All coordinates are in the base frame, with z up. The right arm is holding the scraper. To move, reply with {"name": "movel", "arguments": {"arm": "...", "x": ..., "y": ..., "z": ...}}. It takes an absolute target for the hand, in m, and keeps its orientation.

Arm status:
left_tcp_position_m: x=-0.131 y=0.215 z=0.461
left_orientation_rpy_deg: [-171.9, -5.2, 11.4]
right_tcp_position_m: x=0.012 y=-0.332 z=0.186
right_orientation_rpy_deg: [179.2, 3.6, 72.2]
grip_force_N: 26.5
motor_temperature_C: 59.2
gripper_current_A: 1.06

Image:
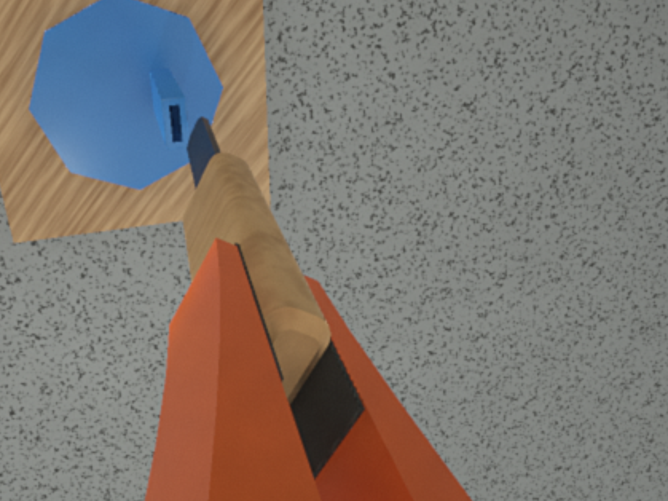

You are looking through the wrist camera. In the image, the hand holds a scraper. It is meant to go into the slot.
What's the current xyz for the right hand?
x=0.012 y=-0.332 z=0.186
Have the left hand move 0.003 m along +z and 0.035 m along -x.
{"name": "movel", "arguments": {"arm": "left", "x": -0.166, "y": 0.215, "z": 0.464}}
